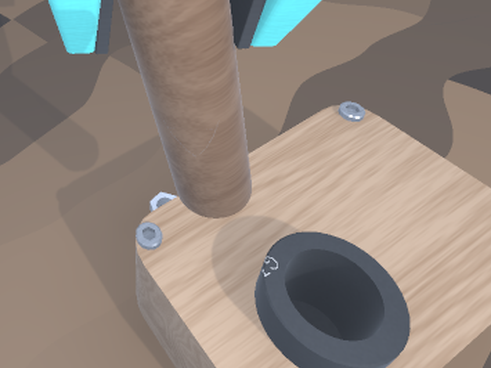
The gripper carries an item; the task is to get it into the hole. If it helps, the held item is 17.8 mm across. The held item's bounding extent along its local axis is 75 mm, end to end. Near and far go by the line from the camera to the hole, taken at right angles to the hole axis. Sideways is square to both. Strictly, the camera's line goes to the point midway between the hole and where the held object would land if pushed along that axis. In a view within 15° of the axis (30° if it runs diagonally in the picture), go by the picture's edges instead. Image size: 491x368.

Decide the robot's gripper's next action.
Tilt the item's upper end 9.6° right and 7.1° farther from the camera, pivoting on its tip. Move the item 2.85 cm right and 0.94 cm closer to the camera. Then push it straight in.

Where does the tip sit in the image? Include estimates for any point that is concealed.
(213, 188)

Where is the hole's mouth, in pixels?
(332, 291)

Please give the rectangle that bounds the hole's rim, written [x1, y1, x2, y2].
[284, 249, 384, 340]

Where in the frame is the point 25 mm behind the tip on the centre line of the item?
(200, 127)

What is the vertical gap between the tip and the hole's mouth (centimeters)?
0.31

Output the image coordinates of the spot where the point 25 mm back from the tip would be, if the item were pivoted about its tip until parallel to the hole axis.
(224, 123)
